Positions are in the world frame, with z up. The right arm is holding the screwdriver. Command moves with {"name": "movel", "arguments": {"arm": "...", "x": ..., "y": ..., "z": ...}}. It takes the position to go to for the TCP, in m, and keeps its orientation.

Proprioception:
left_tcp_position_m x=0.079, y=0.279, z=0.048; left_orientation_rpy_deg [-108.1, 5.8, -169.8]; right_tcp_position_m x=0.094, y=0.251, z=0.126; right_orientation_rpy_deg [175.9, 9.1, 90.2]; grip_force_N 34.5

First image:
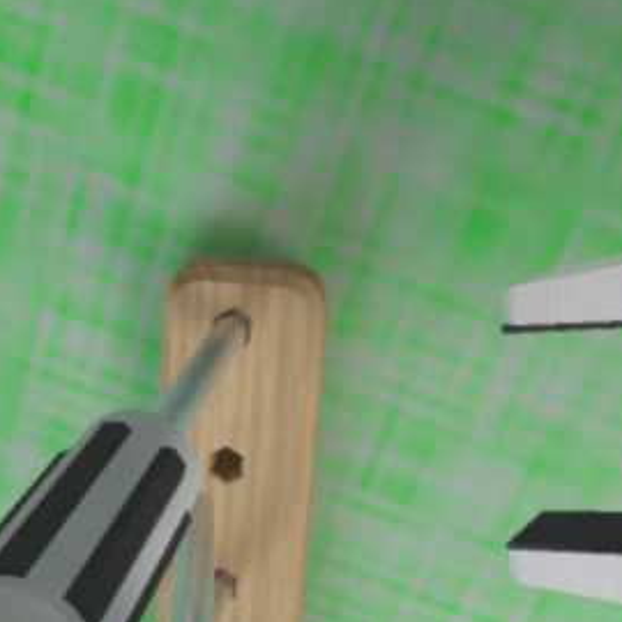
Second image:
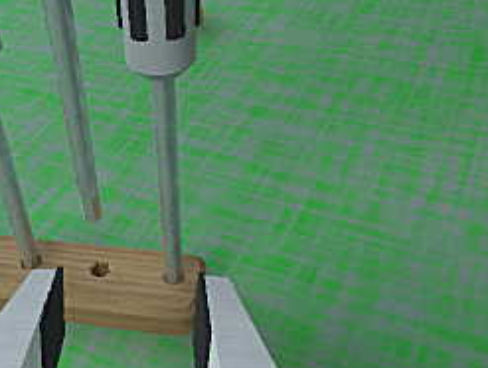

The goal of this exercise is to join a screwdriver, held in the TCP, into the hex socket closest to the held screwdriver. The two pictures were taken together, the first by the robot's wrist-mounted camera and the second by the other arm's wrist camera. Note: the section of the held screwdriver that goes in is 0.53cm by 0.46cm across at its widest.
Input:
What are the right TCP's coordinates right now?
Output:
x=0.094, y=0.251, z=0.126
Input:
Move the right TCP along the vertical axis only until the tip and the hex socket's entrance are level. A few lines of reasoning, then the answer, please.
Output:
Now at x=0.094, y=0.251, z=0.126
Move by x=0.000, y=0.000, z=-0.020
x: 0.094 + 0.000 = 0.094
y: 0.251 + 0.000 = 0.251
z: 0.126 - 0.020 = 0.106
Answer: {"name": "movel", "arguments": {"arm": "right", "x": 0.094, "y": 0.251, "z": 0.106}}
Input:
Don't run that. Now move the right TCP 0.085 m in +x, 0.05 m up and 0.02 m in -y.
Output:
{"name": "movel", "arguments": {"arm": "right", "x": 0.179, "y": 0.231, "z": 0.176}}
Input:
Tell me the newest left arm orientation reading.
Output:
[-108.1, 5.8, -169.8]
